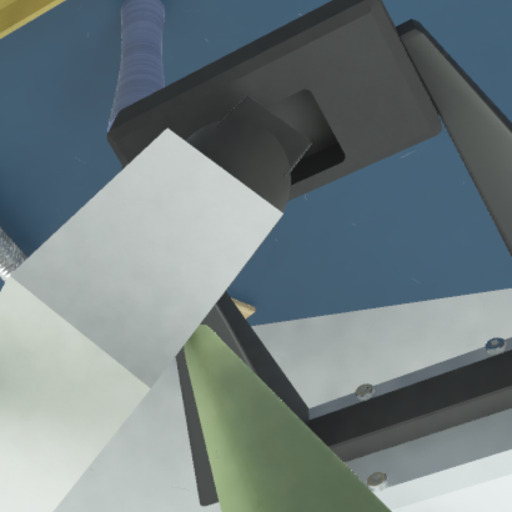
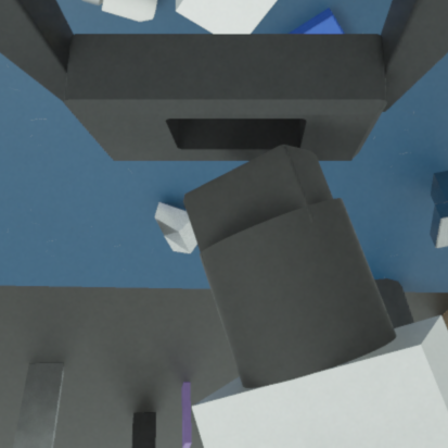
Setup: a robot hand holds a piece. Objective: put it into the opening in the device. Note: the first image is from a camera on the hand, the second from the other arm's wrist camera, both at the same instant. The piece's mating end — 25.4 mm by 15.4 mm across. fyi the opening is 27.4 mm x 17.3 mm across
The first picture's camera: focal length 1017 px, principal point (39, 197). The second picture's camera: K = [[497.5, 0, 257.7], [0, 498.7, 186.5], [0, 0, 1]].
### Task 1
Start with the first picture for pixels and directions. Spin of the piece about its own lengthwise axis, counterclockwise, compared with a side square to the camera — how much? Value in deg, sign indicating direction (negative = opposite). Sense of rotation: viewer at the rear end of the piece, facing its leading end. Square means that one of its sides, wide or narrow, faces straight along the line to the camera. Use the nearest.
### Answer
+5
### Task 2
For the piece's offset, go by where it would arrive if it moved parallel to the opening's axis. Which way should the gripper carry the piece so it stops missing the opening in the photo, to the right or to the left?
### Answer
It should carry it to the right.
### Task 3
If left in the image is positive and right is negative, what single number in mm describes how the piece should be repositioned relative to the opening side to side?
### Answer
-3.1 mm
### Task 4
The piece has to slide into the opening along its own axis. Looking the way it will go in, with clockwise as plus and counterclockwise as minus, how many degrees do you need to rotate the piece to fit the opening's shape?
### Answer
+30°
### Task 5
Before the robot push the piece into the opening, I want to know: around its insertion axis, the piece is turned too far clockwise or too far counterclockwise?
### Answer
Too far counterclockwise
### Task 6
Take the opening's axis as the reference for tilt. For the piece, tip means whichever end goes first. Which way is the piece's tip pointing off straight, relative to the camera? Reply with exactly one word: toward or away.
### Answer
toward
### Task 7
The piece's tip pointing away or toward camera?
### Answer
toward
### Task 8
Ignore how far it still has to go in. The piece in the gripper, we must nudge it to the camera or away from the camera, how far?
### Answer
Away from the camera, 0.6 mm.
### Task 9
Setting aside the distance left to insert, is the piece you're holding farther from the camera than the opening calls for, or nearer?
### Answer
Nearer
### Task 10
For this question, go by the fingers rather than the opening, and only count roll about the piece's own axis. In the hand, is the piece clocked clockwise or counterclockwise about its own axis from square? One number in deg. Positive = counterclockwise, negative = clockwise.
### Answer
-28
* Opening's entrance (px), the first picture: (265, 152)
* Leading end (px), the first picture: (248, 161)
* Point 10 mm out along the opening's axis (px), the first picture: (264, 170)
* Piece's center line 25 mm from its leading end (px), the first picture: (196, 221)
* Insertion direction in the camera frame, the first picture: [0.23, -0.39, 0.89]
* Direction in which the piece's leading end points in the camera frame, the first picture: [0.53, -0.46, 0.72]
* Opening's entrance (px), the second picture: (237, 135)
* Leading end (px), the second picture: (248, 172)
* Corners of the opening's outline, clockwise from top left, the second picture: (164, 118), (307, 118), (299, 149), (178, 149)
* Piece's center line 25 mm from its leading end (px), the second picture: (290, 288)
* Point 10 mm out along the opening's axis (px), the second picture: (237, 181)
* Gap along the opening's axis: 7.4 mm
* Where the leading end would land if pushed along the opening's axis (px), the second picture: (248, 139)
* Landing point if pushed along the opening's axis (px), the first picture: (250, 148)
